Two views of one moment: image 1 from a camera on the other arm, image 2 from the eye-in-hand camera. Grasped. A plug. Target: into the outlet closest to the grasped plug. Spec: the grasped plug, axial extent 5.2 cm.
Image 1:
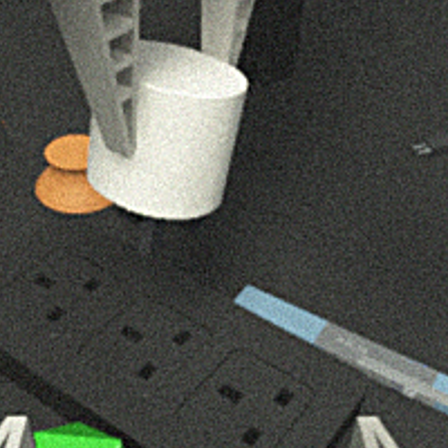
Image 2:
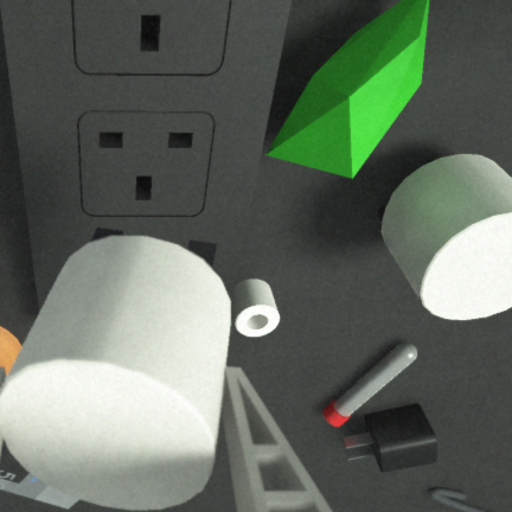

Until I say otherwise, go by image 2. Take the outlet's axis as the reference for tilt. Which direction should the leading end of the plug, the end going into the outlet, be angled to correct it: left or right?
left
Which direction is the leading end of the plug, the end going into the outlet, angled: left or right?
right
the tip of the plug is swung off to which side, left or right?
right
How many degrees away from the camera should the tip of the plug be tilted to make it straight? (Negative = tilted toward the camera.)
-3°
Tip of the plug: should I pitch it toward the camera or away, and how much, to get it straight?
Toward, 3°
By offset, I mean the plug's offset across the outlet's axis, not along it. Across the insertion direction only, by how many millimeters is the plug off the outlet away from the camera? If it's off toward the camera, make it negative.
-2.4 mm
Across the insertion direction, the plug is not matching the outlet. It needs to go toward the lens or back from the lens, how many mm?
Back from the lens, 2.4 mm.
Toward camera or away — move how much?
2.4 mm away from the camera.
